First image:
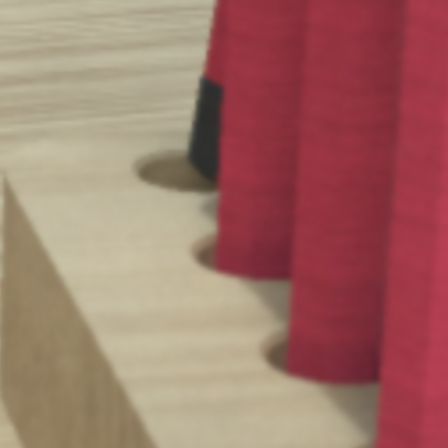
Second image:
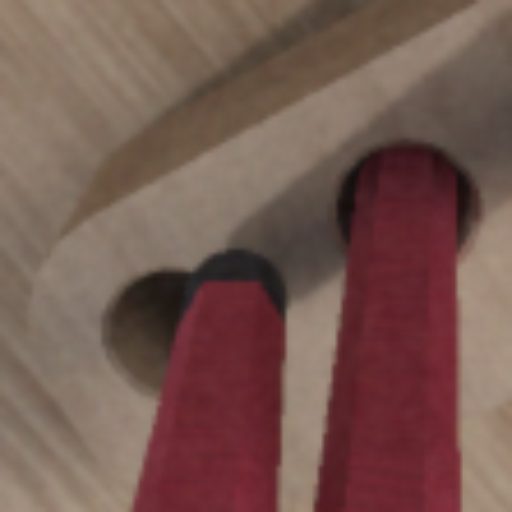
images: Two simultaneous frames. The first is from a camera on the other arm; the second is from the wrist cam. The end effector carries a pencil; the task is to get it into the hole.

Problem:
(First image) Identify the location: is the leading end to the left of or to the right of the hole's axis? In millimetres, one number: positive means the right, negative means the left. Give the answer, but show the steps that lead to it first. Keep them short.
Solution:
Leading end at [229, 171], hole at [196, 170]
Gap along the axis ≈ 2.5 mm
Pushed straight in, it lands at [227, 195]
Its miss has a component of 32.5 px to the right
Scale that way ≈ 9.95 px/mm
Offset = 32.5 / 9.95 = 3.3 mm
Answer: +3.3
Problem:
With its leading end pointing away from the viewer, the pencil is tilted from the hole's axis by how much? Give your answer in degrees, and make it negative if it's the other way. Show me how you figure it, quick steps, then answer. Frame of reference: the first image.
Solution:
If it were straight, the pencil would be seen about 70° from end-on
It's seen about 65° from end-on
Its tail end leans 70 - 65 = 5° toward the viewer, so its leading end points away from the viewer
Answer: +5
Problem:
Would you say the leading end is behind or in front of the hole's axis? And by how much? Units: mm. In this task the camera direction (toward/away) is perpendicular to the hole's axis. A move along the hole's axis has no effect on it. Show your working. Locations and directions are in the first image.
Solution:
The first image: leading end at [229, 171], hole at [196, 170]
The second image: leading end at [236, 296], hole at [175, 335]
Let g be the gap along the axis, d the offset away from the first image's camera, and s the offset to the right in the first image
s ≈ 3.3 mm
In the first image it looks 0.1 mm out along the axis: 0.94 g + 0.34 d = 0.1
In the second image it looks 4.0 mm across the axis (right is positive): -0.84 d - 0.54 s = 4.0
Solving: g = 2.6 mm, d = -6.9 mm
Answer: 6.9 mm in front
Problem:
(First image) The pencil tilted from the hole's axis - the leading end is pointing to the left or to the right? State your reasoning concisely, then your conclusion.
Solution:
Leading end at [229, 171]
10 mm back along its center line: [245, 79]
If it were straight, that would be at [234, 75]
The difference has a component of 11.3 px to the right
At about 10.25 px/mm, that's 11.3 / 10.25 = 1.1 mm
Its tail end leans asin(1.1 / 10) = 6° that way, so its leading end points to the left
Answer: Left
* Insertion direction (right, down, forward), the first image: [-0.03, 0.95, 0.32]
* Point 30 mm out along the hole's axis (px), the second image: [123, 489]
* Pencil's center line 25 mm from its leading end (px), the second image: [224, 377]
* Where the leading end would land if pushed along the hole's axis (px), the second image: [239, 285]
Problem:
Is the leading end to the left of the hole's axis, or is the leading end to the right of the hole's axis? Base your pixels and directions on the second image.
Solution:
Right
